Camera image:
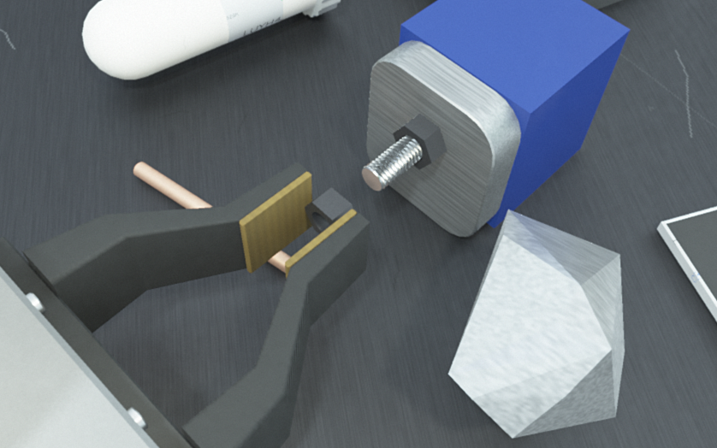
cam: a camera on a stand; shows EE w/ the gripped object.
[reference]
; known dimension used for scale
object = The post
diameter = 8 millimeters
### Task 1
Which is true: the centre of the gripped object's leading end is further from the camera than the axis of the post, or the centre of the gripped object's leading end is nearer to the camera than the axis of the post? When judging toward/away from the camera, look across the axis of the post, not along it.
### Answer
nearer

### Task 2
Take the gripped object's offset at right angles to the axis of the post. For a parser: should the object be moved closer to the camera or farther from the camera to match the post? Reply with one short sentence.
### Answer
It should be moved farther from the camera.

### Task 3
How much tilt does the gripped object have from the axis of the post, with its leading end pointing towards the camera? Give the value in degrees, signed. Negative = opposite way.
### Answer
2.5

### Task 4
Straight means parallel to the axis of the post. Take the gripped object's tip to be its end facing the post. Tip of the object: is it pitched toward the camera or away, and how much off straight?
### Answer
Toward, 2.5°

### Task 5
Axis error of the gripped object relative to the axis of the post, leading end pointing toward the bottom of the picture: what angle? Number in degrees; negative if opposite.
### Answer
-0.2
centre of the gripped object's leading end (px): (342, 209)
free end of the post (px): (371, 179)
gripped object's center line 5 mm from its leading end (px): (328, 220)
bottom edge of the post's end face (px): (380, 190)
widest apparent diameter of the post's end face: 28 px
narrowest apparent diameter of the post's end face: 13 px
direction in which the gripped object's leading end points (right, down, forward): [0.70, -0.57, 0.43]
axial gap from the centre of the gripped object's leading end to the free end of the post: 14 mm
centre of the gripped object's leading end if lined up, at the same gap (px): (334, 208)
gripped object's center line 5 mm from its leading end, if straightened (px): (328, 220)
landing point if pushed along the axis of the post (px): (379, 180)
